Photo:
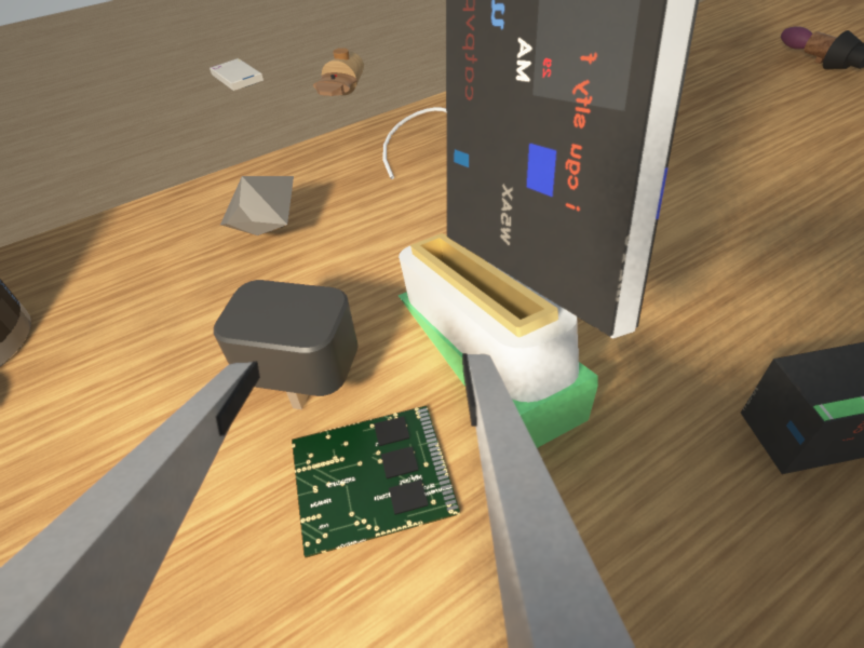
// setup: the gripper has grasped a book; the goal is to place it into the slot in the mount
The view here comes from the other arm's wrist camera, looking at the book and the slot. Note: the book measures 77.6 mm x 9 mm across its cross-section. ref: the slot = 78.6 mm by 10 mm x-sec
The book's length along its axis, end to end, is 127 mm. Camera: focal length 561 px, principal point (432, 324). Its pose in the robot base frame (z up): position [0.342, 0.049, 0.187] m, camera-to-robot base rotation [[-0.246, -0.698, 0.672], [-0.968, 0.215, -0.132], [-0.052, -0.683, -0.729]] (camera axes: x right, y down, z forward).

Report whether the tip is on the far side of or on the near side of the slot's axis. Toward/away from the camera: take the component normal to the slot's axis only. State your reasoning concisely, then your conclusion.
Tip at (525, 276), slot at (473, 272)
Gap along the axis ≈ 23.9 mm
Pushed straight in, it lands at (532, 342)
Its miss has a component of 75.4 px to the near side
Scale that way ≈ 1.5 px/mm
Offset = 75.4 / 1.5 = 50.3 mm
=> near side
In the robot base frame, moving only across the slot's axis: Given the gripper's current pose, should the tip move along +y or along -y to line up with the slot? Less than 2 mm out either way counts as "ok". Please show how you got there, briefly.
Move right ≈ -16.9 mm, along [-0.24, -0.96, 0.12]
Move to the far side ≈ 50.1 mm, along [0.94, -0.26, -0.22]
y: -16.9 × -0.96 + 50.1 × -0.26 = 3.2 mm
=> +y
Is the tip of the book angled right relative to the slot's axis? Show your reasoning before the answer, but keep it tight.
Tip at (525, 276)
50 mm back along its center line: (538, 92)
If it were straight, that would be at (509, 98)
The difference has a component of 31.7 px right
At about 4.15 px/mm, that's 31.7 / 4.15 = 7.6 mm
Its rear end leans asin(7.6 / 50) = 9° that way, so its tip points left
=> no
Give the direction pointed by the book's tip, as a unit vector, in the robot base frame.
[-0.29, 0.11, -0.95]
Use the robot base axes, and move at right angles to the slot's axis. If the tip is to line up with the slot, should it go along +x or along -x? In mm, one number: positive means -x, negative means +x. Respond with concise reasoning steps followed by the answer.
Move right ≈ -16.9 mm, along [-0.24, -0.96, 0.12]
Move to the far side ≈ 50.1 mm, along [0.94, -0.26, -0.22]
x: -16.9 × -0.24 + 50.1 × 0.94 = 51.2 mm
=> -51.2
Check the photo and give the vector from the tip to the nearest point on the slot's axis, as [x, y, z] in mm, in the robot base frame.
[51.1, 3.2, -13.4]
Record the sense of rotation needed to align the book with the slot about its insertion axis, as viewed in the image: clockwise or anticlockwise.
clockwise
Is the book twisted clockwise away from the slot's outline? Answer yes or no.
No
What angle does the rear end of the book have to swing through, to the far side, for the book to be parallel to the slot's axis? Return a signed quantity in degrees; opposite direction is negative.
-5
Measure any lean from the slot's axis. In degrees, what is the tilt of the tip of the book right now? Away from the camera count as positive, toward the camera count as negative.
-5°
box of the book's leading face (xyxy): [449, 235, 634, 337]
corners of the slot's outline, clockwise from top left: (419, 245), (439, 237), (544, 308), (520, 320)
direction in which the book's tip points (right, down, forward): [0.02, 0.87, 0.49]
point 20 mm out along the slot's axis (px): (466, 226)
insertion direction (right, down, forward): [0.17, 0.82, 0.55]
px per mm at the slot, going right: 2.6
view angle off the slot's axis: 61 degrees
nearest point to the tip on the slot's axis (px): (465, 216)
